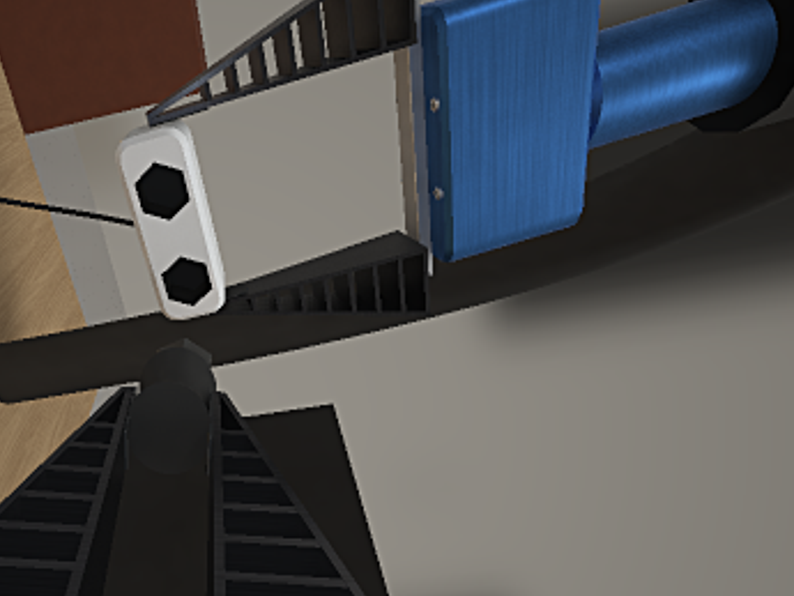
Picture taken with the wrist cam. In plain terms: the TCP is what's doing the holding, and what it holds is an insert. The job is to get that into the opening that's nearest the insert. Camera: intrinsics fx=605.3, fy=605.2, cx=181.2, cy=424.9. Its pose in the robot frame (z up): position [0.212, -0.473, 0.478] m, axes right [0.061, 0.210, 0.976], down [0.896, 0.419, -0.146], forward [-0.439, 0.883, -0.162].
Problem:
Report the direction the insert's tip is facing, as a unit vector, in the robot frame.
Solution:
[-0.84, 0.55, 0.04]

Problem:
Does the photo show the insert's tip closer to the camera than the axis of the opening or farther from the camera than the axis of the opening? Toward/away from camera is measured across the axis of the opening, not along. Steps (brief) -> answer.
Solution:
Tip at (183, 365), opening at (186, 281)
Gap along the axis ≈ 64.0 mm
Pushed straight in, it lands at (190, 295)
Its miss has a component of 12.9 px farther from the camera
Scale that way ≈ 2.24 px/mm
Offset = 12.9 / 2.24 = 5.8 mm
Answer: farther

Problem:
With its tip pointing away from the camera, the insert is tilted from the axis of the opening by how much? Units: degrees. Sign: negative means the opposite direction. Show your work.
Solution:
Tip at (183, 365)
30 mm back along its center line: (173, 409)
If it were straight, that would be at (179, 411)
The difference has a component of 1.8 px closer to the camera
At about 2.82 px/mm, that's 1.8 / 2.82 = 0.6 mm
Its back end leans asin(0.6 / 30) = 1° that way, so its tip points farther from the camera
Answer: 1

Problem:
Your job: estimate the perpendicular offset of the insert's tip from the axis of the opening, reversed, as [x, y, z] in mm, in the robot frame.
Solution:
[-3.1, -5.3, -0.3]

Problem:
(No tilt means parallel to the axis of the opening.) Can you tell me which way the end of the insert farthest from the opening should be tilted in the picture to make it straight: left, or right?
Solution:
Right

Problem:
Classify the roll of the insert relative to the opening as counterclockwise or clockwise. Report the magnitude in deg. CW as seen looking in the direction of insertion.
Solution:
17 degrees clockwise

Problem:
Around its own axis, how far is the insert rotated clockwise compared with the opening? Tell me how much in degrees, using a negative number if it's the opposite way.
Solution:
17

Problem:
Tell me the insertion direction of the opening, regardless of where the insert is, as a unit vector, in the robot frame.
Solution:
[-0.86, 0.51, -0.01]
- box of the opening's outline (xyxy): [162, 257, 211, 305]
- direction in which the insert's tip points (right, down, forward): [0.11, -0.53, 0.84]
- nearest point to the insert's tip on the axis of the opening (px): (179, 349)
